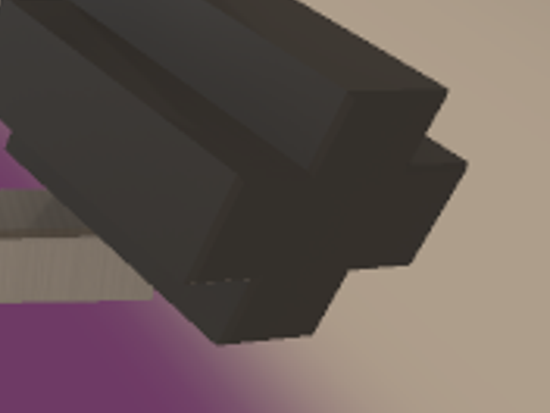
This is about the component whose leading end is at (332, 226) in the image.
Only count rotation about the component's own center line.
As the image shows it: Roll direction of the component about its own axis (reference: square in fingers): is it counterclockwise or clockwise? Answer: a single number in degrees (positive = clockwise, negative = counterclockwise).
15.0

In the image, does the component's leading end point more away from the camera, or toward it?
Toward
